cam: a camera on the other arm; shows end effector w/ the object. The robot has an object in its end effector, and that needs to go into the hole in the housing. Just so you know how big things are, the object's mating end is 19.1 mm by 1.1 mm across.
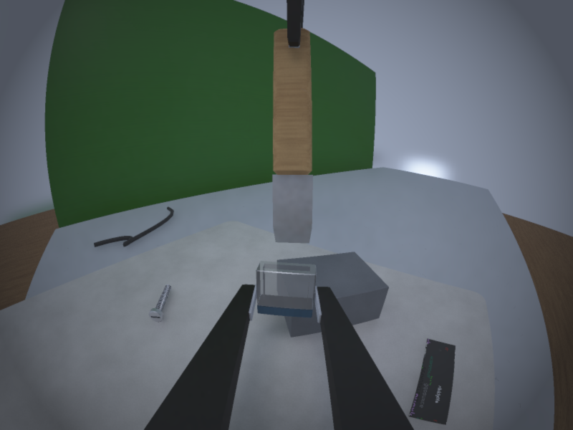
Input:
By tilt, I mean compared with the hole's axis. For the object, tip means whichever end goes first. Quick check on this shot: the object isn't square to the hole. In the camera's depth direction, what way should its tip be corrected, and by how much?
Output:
Away from the camera, 2°
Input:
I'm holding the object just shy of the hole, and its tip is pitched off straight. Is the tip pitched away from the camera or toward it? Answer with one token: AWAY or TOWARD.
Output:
TOWARD
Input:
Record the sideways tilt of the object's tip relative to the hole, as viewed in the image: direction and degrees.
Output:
Right, 2°
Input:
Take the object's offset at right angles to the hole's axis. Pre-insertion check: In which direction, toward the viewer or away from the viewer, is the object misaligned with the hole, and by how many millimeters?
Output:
Away from the viewer, 6 mm
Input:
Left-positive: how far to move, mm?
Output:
2 mm
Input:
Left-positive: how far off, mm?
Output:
-2 mm
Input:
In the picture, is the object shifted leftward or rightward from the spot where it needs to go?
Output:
It's shifted rightward.
